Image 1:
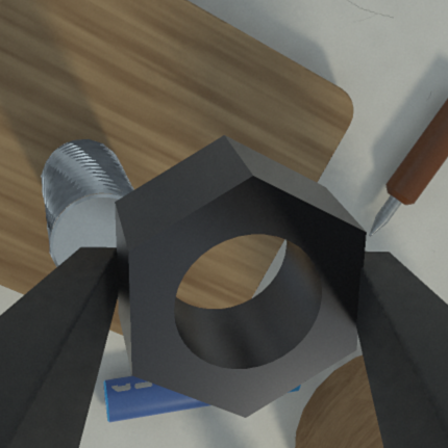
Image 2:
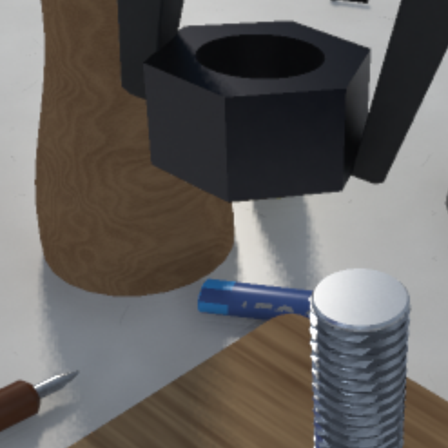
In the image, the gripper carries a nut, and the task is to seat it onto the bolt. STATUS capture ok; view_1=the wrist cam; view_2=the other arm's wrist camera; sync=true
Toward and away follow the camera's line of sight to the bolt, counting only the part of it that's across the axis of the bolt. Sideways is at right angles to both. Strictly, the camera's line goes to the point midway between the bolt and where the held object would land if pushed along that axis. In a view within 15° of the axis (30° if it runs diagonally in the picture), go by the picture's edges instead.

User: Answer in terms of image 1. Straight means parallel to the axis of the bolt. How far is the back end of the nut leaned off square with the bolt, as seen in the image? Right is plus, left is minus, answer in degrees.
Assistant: -3°
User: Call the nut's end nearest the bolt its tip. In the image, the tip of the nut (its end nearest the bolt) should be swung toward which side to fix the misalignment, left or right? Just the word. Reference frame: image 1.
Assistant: left
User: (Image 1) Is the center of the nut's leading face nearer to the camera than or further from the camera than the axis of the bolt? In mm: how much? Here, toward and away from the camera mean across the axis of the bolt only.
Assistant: Nearer, 3 mm
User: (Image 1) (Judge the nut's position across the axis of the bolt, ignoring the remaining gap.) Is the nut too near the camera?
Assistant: Yes
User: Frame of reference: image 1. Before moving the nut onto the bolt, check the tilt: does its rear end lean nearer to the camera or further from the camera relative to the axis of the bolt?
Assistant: Further
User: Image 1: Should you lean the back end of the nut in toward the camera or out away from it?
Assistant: toward
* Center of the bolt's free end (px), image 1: (102, 243)
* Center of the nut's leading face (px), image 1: (221, 249)
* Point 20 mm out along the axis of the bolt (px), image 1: (111, 274)
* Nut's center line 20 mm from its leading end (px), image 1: (248, 302)
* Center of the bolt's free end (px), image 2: (360, 296)
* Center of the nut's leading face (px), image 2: (262, 155)
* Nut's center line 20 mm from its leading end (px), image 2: (260, 57)
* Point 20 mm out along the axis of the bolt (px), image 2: (361, 223)
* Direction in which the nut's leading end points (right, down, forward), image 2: [-0.05, 0.79, 0.60]
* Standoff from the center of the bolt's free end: 40 mm
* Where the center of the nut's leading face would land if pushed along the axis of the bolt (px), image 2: (271, 312)
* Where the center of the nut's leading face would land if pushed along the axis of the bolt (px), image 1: (181, 192)
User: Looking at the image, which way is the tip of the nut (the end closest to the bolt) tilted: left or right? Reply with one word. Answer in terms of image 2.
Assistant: left
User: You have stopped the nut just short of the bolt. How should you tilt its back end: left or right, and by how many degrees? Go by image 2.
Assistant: Left, 2°
